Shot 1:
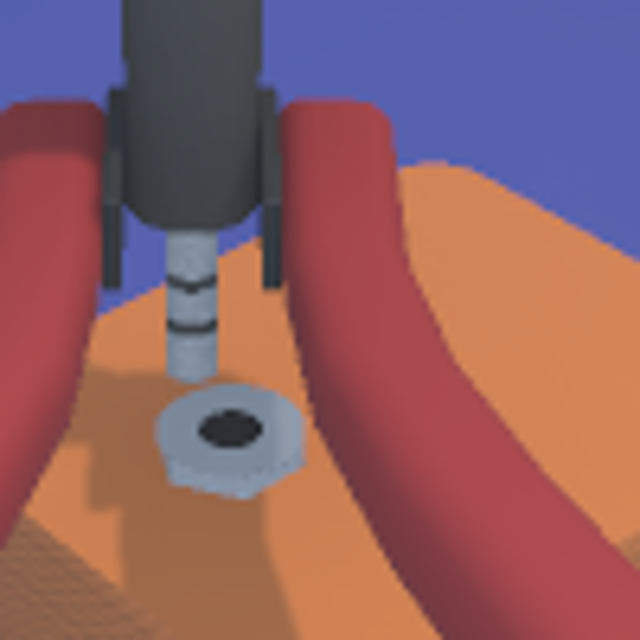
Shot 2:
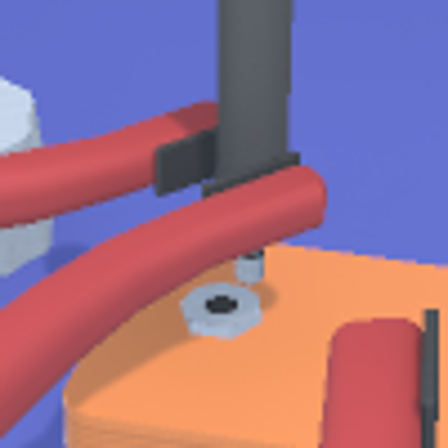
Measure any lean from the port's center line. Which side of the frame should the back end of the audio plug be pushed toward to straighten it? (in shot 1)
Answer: Left

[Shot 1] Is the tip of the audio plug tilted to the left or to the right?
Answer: The tip is tilted to the left.

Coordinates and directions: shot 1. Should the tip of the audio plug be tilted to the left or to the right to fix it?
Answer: The tip should be tilted to the right.

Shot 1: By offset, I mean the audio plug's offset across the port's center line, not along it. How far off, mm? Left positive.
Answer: 2.4 mm

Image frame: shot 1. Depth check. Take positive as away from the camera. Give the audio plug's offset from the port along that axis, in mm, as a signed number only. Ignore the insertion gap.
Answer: +6.1

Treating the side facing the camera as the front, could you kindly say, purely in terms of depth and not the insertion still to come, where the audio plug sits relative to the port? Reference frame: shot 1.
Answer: Behind it
